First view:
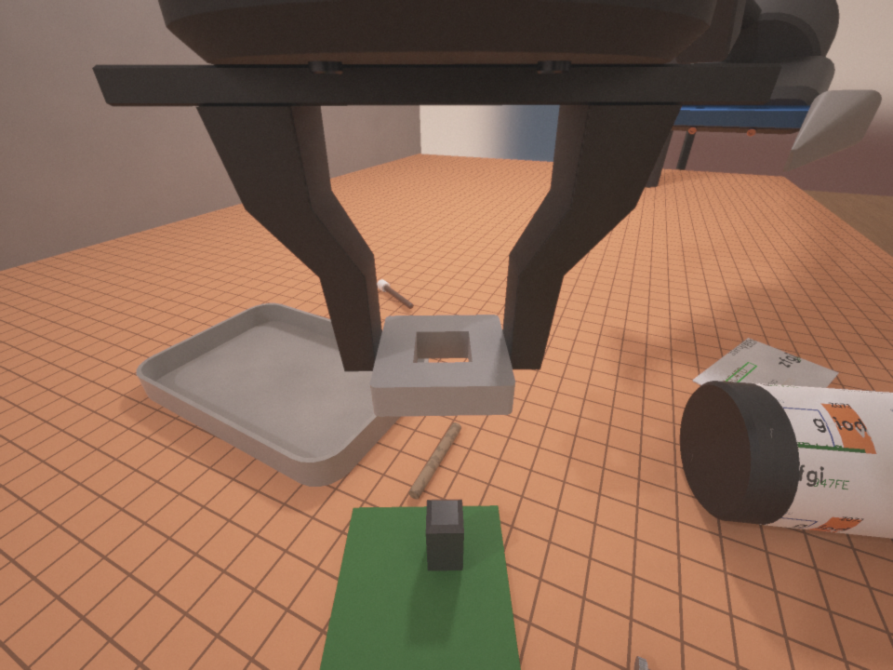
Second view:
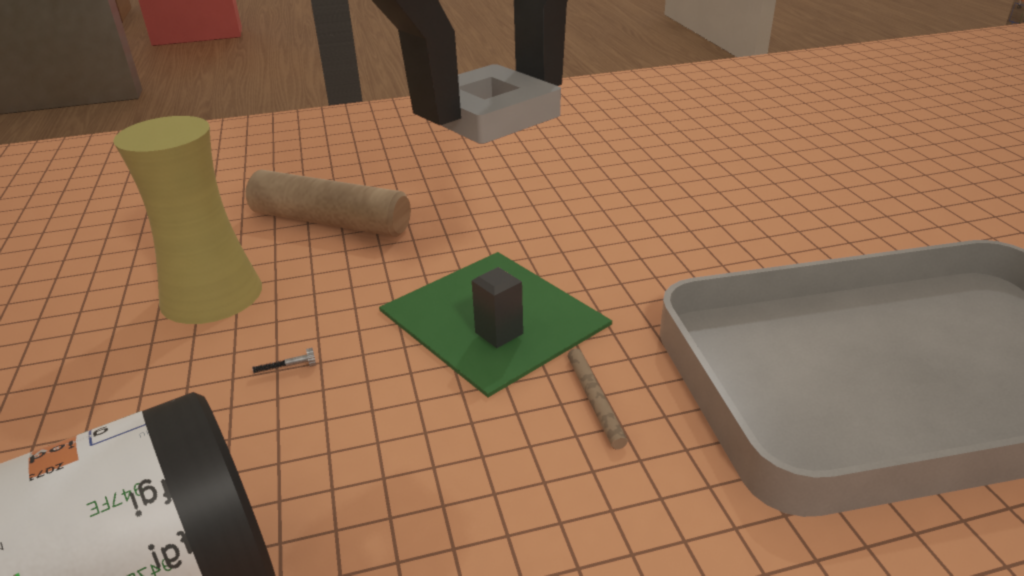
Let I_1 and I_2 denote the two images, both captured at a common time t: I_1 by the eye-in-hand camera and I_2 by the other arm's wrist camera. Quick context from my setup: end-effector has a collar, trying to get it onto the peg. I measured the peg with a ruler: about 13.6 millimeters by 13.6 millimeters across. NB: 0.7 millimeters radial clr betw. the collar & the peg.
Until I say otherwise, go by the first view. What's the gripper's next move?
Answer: It's lined up and straight, so slide it straight on.
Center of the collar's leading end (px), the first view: (442, 373)
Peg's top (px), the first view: (444, 512)
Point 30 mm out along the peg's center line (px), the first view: (444, 455)
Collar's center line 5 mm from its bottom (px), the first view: (442, 359)
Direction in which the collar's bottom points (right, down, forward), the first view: [0.01, 0.85, 0.53]
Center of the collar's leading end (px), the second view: (489, 115)
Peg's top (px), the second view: (496, 276)
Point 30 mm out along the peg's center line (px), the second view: (493, 205)
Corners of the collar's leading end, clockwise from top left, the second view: (416, 114), (496, 89), (562, 116), (480, 145)
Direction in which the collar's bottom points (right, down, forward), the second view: [0.02, 0.82, 0.56]
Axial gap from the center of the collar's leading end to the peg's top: 63.4 mm
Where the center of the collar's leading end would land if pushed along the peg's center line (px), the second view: (496, 276)
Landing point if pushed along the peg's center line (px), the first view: (444, 512)
